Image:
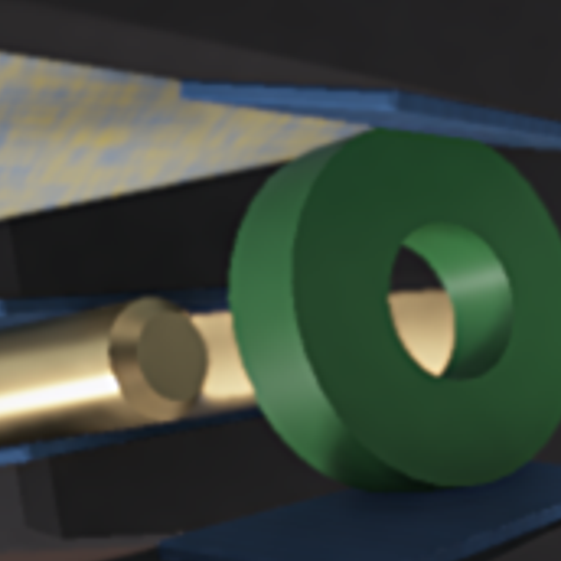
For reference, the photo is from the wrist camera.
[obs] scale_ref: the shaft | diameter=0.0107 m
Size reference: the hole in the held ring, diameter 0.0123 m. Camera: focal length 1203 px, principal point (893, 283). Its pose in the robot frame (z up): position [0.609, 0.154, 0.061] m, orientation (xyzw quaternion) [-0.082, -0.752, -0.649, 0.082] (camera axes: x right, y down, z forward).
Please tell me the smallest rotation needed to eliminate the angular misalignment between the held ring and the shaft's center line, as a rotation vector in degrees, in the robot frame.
[-1, -1, -14]
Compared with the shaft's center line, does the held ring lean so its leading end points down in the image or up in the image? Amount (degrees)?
down, 2°
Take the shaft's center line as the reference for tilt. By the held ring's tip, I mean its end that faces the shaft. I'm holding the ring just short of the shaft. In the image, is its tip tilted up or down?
Down
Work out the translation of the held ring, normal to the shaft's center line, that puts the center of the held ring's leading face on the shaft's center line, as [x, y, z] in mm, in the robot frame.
[-0.9, 4.0, -0.8]
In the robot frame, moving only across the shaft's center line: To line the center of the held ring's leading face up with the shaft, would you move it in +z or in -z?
-z
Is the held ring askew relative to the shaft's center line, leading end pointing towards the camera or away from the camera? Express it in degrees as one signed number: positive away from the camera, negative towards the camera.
14
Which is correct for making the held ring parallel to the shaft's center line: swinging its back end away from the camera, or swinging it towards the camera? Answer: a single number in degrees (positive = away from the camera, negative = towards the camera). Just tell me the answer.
14
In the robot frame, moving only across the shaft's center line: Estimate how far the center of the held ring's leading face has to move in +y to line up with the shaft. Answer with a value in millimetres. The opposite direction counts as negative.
4
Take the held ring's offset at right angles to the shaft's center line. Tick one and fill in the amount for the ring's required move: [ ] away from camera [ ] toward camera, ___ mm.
Away from camera, 4 mm
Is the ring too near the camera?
Yes
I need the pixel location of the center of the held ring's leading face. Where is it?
(393, 315)
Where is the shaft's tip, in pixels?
(174, 356)
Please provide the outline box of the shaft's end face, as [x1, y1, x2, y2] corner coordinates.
[137, 311, 209, 401]
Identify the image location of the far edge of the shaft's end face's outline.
(208, 350)
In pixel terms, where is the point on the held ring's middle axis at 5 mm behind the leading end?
(440, 304)
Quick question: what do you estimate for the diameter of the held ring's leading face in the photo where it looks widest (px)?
361 px
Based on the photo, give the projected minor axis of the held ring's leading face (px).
287 px
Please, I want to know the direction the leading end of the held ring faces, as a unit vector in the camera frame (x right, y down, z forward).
[-0.89, 0.18, 0.42]
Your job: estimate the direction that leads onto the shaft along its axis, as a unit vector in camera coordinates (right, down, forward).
[-0.97, 0.17, 0.20]
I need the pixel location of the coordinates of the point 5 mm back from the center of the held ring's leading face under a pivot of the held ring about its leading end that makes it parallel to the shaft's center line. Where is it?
(450, 305)
